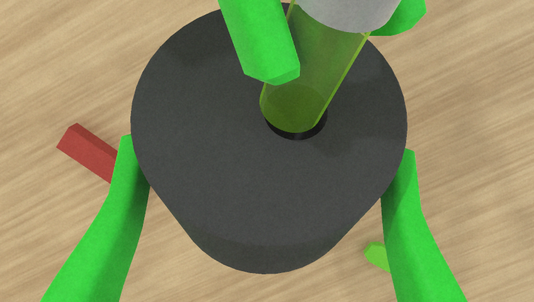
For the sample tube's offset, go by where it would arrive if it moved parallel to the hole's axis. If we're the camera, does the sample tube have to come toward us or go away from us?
away from us
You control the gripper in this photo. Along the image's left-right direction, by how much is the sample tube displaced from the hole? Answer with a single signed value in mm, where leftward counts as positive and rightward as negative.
+1.5 mm
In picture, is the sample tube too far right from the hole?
No
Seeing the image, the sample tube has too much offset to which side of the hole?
The left
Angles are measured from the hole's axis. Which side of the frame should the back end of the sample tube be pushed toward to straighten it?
Left
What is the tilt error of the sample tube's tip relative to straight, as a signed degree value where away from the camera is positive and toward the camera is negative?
-7°
